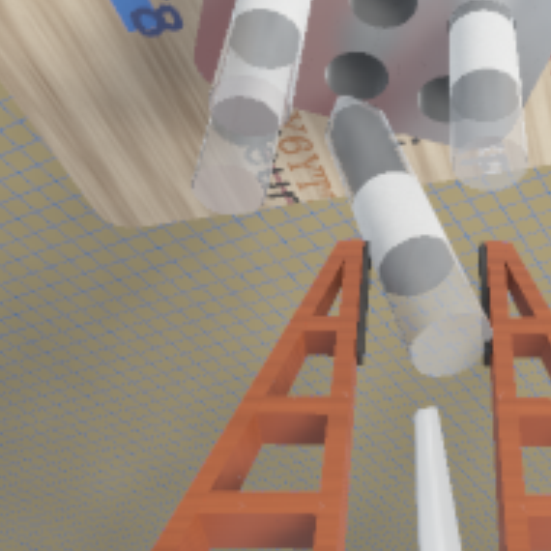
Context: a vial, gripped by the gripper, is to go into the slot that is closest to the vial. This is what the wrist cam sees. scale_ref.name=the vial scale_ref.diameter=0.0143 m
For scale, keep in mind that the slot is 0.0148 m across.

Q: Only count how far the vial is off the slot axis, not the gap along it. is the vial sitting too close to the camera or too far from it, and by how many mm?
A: too far from the camera, 4.3 mm
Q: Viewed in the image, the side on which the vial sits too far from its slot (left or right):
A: Left
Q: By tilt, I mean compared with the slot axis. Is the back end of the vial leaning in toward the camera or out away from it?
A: toward
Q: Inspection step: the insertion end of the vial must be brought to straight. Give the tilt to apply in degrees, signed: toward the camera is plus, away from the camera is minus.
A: 11°
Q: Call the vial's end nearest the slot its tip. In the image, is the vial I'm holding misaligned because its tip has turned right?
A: No
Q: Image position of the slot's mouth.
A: [357, 77]
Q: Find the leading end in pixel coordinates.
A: [343, 101]
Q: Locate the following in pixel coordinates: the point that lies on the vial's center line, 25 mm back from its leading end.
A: [370, 162]
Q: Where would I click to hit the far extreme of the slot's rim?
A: [354, 100]
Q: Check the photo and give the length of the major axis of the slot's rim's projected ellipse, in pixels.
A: 64 px
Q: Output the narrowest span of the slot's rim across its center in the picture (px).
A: 49 px
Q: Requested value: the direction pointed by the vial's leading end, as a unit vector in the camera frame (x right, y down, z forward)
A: [-0.30, -0.54, 0.79]
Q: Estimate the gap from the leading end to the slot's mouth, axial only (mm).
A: 4.3 mm
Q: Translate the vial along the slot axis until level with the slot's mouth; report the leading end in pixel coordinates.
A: [345, 89]
